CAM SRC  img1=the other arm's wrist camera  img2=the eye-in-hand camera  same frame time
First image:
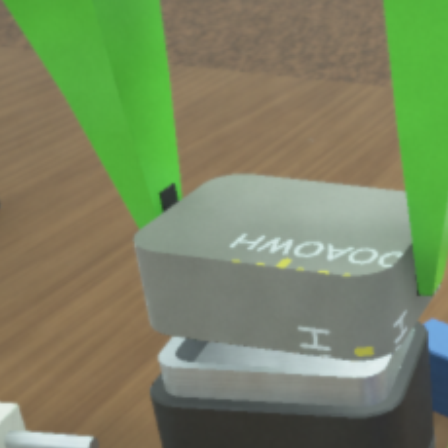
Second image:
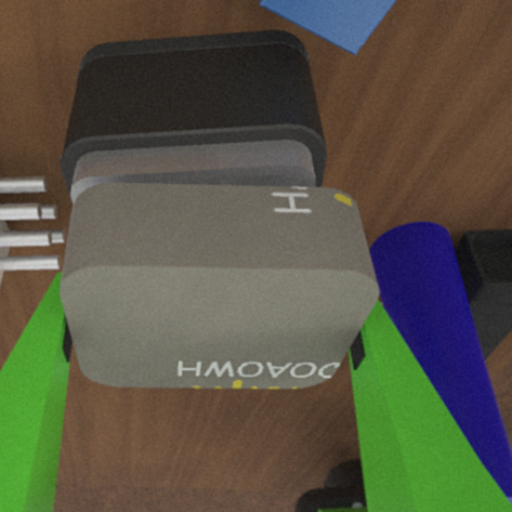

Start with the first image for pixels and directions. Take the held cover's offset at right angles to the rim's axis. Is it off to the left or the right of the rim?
right
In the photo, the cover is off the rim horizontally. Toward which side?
The right side
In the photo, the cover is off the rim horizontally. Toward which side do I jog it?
The left side
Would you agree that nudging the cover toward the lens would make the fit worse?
Yes
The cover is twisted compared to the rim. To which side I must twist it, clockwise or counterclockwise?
Counterclockwise
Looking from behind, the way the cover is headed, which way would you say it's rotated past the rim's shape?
Clockwise.
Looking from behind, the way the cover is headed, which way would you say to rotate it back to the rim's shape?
Counterclockwise.
